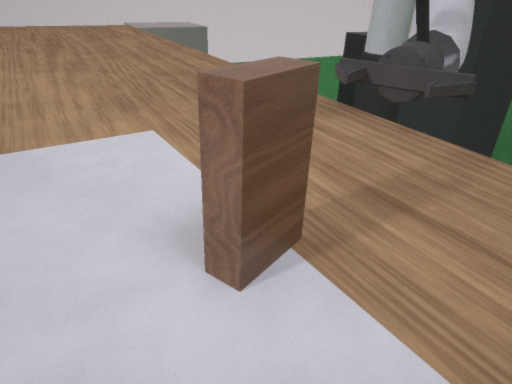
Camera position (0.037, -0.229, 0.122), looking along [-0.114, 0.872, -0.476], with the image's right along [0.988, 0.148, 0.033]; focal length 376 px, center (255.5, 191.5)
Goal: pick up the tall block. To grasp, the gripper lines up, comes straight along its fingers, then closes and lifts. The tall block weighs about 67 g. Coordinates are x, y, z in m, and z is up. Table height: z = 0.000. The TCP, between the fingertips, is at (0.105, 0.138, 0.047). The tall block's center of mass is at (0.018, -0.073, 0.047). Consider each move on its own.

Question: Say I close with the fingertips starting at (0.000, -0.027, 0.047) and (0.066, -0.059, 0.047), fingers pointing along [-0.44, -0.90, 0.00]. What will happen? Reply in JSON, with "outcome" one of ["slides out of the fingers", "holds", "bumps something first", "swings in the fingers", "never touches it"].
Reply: {"outcome": "never touches it"}

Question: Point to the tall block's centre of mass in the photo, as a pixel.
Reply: (259, 172)

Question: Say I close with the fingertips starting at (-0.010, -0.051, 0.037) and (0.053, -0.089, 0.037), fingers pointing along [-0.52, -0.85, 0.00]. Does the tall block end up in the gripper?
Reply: Yes

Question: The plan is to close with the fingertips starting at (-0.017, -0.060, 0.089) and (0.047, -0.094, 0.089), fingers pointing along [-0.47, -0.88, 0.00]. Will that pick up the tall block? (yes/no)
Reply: yes

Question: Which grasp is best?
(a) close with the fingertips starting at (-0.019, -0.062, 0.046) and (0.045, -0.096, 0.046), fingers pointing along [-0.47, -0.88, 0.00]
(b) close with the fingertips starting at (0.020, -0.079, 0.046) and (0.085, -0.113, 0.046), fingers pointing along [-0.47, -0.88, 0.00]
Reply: (a)

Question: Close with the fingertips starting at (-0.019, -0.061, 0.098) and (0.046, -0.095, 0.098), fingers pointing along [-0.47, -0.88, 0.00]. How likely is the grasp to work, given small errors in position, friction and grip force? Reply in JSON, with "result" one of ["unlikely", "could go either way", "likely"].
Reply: {"result": "could go either way"}
